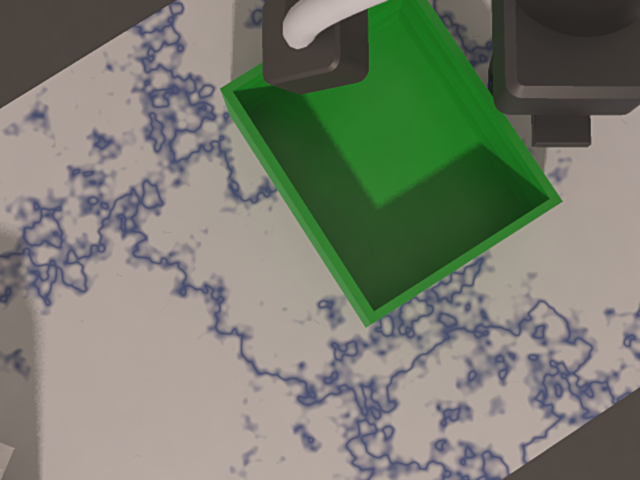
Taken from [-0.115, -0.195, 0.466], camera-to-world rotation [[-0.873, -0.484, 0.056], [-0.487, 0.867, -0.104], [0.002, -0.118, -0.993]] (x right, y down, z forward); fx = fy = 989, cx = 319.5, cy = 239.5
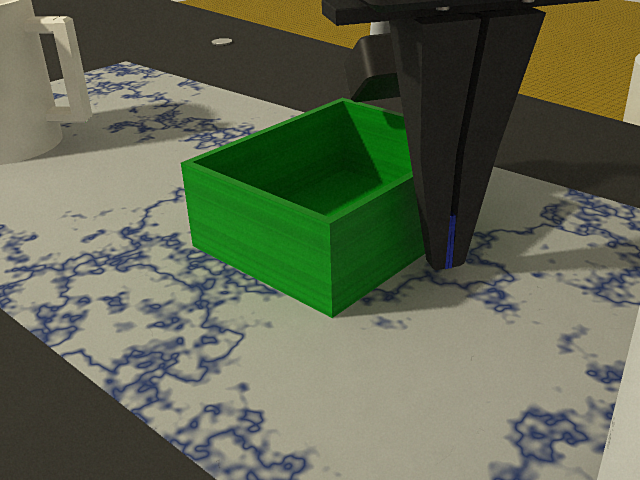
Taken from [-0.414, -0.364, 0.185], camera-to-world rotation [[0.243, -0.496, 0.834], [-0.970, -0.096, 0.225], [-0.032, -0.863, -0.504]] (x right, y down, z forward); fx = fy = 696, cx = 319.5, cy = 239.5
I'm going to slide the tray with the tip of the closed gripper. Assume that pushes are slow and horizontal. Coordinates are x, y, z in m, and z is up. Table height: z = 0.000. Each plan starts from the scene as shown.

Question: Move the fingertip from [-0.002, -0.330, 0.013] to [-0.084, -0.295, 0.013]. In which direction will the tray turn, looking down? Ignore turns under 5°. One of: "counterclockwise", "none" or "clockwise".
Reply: none

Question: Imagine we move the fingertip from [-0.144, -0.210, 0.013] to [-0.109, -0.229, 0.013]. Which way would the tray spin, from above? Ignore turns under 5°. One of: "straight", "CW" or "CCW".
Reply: CW

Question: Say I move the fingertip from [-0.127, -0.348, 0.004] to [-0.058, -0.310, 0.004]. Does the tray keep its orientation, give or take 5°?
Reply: No

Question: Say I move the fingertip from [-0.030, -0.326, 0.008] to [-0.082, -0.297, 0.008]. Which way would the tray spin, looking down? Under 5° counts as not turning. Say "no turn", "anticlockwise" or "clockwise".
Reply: no turn

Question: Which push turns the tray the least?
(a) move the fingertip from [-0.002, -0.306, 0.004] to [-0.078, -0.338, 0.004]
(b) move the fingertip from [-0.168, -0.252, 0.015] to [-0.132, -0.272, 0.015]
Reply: (b)
